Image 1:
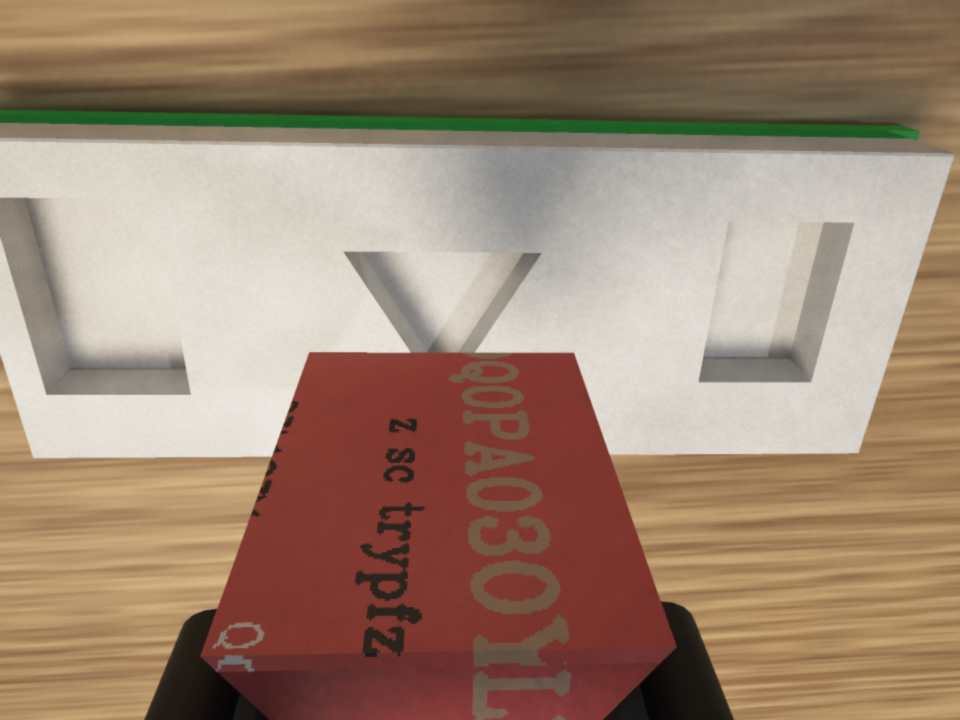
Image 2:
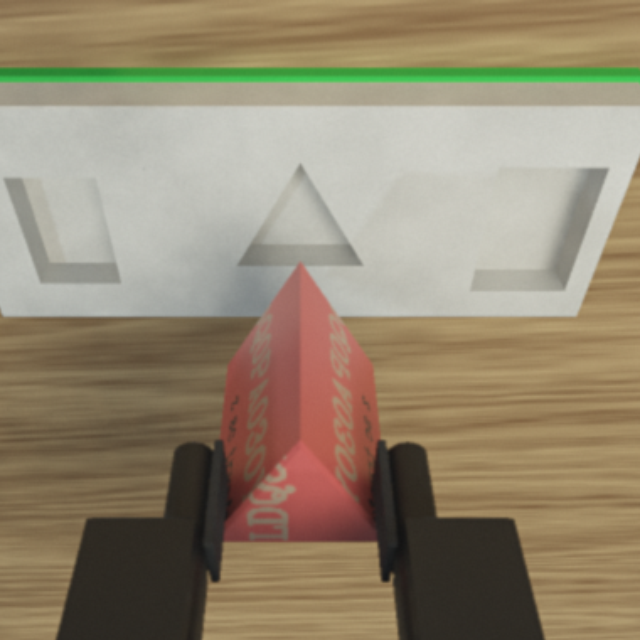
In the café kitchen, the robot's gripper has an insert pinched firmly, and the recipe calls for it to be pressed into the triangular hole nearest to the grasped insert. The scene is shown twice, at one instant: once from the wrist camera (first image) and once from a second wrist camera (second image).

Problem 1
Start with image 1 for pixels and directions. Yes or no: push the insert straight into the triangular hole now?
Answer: Yes. It's lined up and straight, so push it straight in.
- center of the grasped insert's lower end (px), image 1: (442, 414)
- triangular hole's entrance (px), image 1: (442, 305)
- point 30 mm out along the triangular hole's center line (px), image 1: (442, 377)
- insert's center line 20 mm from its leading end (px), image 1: (442, 500)
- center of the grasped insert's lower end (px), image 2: (300, 331)
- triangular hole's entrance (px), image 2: (300, 234)
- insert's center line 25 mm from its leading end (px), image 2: (300, 407)
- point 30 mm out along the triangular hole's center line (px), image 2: (300, 300)
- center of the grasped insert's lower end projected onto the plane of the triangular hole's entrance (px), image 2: (300, 235)
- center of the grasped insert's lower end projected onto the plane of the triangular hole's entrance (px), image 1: (442, 304)
